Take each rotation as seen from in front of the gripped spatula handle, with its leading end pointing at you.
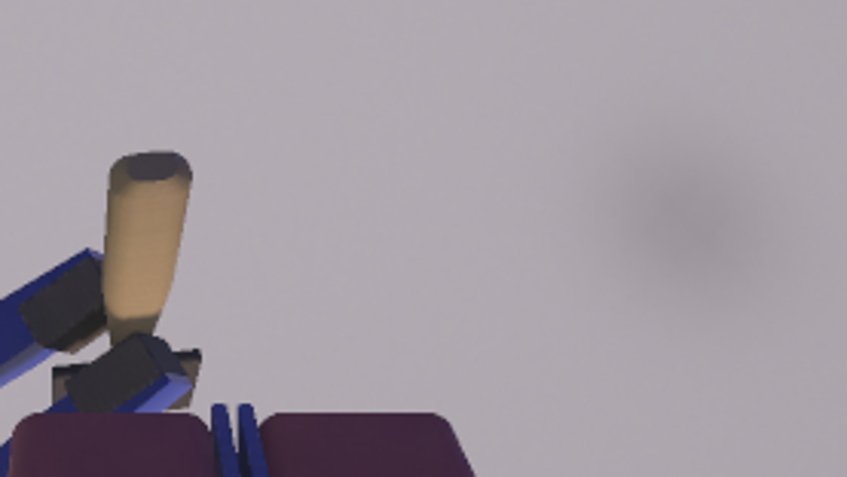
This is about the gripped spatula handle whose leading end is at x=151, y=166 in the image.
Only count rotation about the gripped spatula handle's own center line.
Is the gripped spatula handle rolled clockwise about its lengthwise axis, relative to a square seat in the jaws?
Yes
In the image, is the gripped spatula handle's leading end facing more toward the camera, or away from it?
Toward
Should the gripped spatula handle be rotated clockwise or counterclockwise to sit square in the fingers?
Counterclockwise
